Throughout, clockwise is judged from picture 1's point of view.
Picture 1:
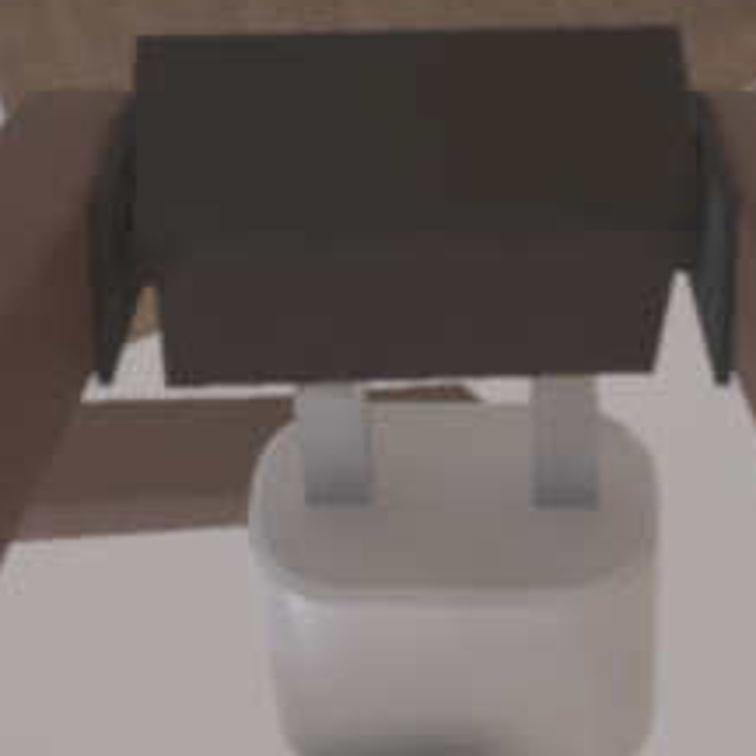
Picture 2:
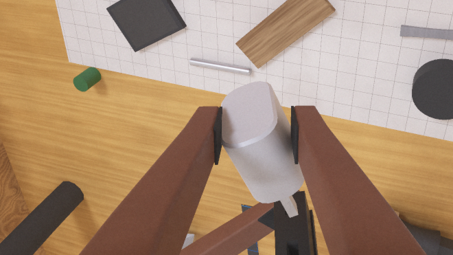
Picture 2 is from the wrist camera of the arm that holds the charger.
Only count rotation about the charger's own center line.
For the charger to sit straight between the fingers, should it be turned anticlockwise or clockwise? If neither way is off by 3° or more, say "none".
Anticlockwise
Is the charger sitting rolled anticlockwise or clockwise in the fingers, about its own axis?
Clockwise
